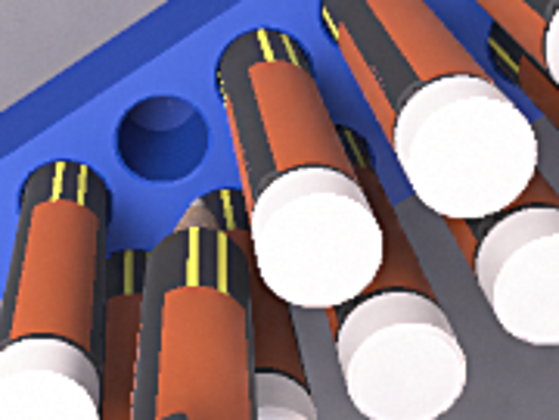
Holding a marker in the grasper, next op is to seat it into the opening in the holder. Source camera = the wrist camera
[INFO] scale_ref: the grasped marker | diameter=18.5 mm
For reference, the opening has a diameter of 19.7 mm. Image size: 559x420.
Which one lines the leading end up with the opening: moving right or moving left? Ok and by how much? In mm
6 mm left

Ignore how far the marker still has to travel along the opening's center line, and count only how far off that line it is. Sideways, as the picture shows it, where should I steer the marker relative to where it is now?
Further left

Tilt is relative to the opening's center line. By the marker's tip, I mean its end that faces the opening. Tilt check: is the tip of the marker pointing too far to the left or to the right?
right

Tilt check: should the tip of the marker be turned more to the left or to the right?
left

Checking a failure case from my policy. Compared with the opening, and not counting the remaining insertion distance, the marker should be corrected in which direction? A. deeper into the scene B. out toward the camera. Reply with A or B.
B

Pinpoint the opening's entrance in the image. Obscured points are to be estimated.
(162, 141)

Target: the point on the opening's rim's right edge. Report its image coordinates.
(208, 137)

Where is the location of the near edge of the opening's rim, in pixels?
(158, 98)

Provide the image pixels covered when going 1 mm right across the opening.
4.7

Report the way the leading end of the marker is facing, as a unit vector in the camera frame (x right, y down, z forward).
[0.03, -0.40, 0.92]

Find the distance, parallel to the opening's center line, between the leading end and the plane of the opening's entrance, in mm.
21 mm

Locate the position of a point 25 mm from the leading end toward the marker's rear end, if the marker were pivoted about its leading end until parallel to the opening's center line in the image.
(205, 256)

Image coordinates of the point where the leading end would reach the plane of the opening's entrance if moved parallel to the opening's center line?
(193, 163)
